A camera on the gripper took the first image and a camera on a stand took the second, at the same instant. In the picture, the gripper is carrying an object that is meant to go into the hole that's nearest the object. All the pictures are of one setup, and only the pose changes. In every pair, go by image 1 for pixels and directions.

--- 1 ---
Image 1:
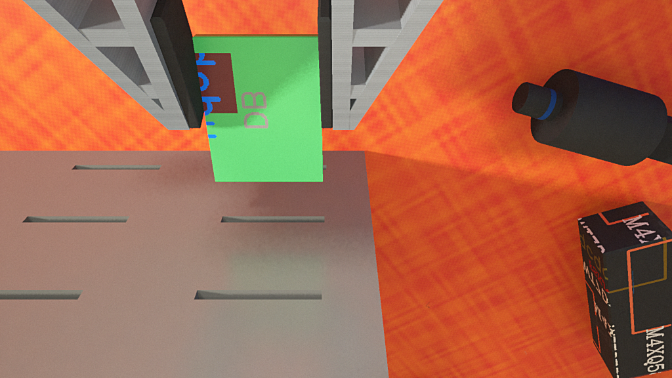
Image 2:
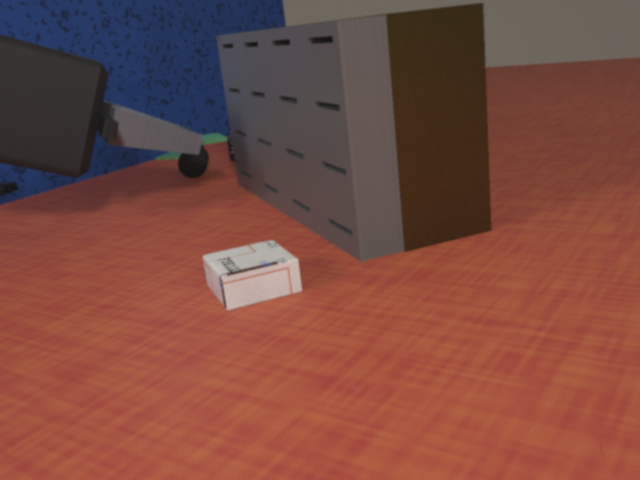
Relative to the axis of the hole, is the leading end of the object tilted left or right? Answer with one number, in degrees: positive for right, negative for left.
0.0

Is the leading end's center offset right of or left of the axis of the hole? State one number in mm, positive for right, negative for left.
0.0

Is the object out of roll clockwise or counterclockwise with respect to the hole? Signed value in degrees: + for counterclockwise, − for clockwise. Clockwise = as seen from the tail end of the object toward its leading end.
0.0

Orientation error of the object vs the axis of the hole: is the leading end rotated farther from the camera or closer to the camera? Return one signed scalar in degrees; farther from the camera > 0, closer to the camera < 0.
0.0
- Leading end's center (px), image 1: (269, 179)
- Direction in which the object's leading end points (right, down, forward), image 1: [0.00, 0.84, 0.53]

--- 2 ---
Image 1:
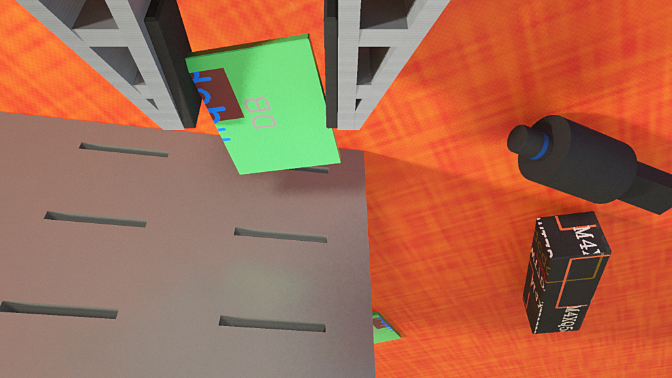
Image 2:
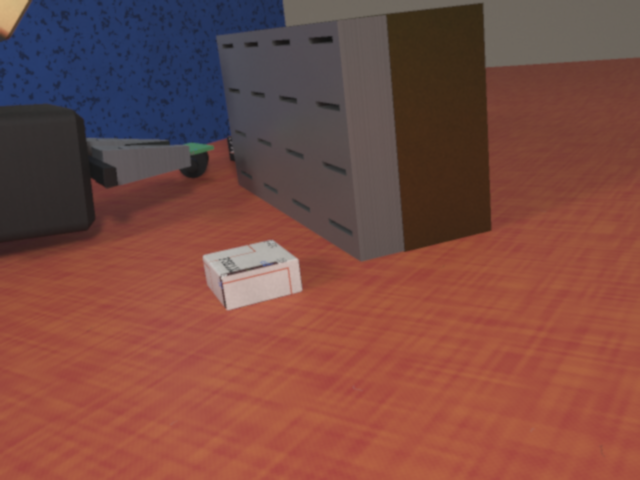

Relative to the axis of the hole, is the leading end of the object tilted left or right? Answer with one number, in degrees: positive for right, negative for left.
19.3

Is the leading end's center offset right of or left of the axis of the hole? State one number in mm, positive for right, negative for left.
0.2

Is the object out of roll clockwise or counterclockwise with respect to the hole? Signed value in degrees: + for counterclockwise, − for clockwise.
-1.3

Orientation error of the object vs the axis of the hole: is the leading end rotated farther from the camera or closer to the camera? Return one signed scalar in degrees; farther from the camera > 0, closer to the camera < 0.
-0.8
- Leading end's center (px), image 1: (290, 166)
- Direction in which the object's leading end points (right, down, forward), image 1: [0.19, 0.65, 0.74]

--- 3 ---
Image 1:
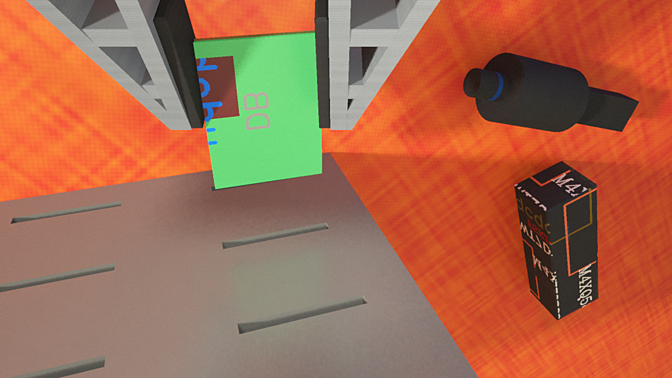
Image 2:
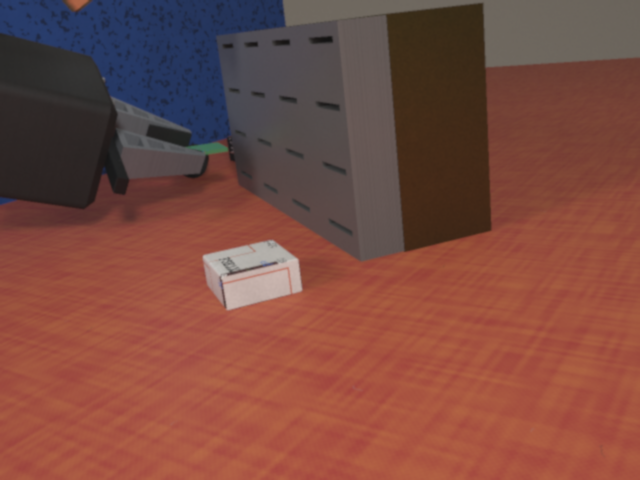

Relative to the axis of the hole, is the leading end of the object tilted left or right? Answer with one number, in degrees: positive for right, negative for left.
-0.5

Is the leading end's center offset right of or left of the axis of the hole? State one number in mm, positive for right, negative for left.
-0.6

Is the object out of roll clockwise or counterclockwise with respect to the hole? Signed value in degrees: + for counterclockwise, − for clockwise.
-0.9

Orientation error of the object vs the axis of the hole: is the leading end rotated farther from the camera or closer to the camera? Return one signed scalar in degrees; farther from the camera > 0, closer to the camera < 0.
0.9
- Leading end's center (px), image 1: (269, 179)
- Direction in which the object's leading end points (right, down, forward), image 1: [-0.01, 0.84, 0.55]

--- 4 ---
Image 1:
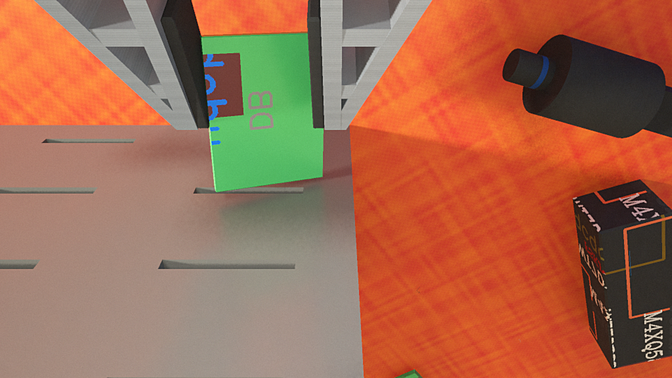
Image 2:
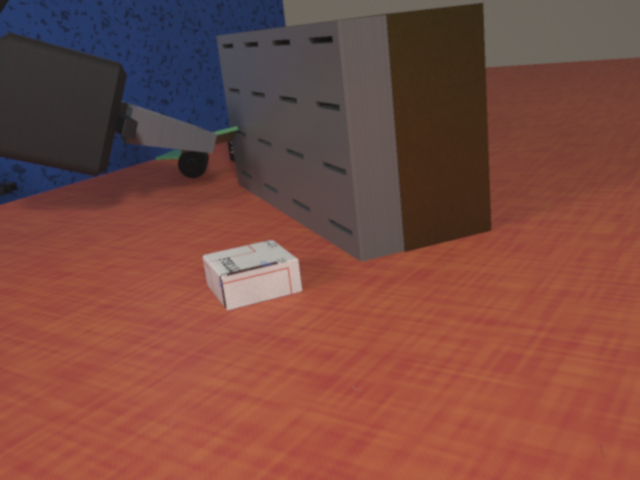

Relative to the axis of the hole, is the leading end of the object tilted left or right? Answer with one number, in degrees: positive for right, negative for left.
-2.6

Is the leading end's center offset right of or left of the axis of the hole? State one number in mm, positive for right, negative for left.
4.9

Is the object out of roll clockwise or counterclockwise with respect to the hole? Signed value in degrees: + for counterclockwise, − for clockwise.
21.5

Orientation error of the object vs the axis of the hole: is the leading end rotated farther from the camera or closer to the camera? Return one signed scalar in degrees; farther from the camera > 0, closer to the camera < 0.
-4.5
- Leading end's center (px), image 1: (270, 182)
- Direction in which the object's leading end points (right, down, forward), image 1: [-0.03, 0.89, 0.46]
